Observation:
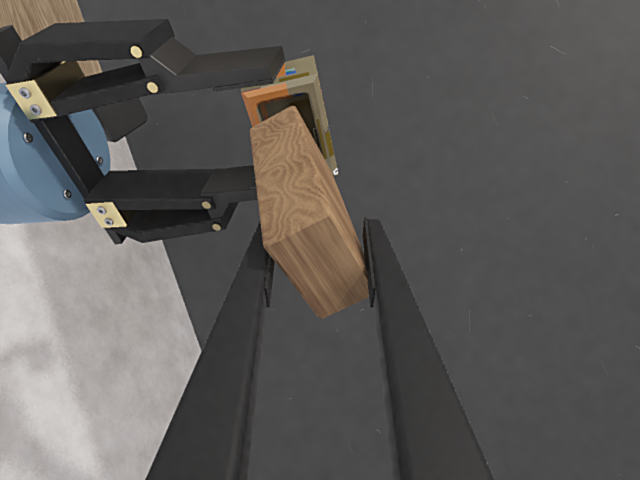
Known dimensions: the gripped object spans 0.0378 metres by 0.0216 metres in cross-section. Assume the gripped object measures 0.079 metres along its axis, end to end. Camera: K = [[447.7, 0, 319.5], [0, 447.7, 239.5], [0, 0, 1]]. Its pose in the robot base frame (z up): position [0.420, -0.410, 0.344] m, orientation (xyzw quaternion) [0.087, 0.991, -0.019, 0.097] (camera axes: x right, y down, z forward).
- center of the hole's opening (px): (292, 139)
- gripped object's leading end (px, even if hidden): (292, 152)
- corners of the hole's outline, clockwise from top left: (256, 104), (307, 92), (325, 170), (279, 180)
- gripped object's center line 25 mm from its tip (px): (300, 181)
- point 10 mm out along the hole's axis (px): (293, 150)
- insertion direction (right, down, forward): [-0.07, -0.64, 0.77]
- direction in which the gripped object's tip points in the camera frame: [-0.17, -0.60, 0.78]
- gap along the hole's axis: 8 mm
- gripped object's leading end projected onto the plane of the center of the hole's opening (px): (292, 143)
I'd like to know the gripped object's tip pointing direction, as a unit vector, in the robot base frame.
[0.21, -0.66, -0.72]
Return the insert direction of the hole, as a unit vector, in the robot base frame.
[0.10, -0.68, -0.72]
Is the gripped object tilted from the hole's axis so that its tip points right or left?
left
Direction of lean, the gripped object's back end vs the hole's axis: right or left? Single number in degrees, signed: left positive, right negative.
-5.7
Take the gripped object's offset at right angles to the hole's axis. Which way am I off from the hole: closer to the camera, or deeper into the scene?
Deeper into the scene.
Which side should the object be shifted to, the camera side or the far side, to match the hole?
The camera side, 2 mm.
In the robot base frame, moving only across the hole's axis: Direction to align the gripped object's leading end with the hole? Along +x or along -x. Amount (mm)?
1 mm -x
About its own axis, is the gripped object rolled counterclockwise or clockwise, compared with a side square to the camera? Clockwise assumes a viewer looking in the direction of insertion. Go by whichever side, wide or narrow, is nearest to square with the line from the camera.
counterclockwise
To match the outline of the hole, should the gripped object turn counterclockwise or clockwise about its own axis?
clockwise
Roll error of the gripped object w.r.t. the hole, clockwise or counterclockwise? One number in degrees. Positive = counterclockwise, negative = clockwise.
14.1
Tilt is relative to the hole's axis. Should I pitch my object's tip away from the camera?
No.
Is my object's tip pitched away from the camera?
Yes.
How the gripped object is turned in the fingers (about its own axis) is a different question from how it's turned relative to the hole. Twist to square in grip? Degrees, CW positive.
+26.0°
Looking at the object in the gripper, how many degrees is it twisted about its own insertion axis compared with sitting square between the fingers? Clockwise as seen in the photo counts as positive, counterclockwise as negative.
-26.0°
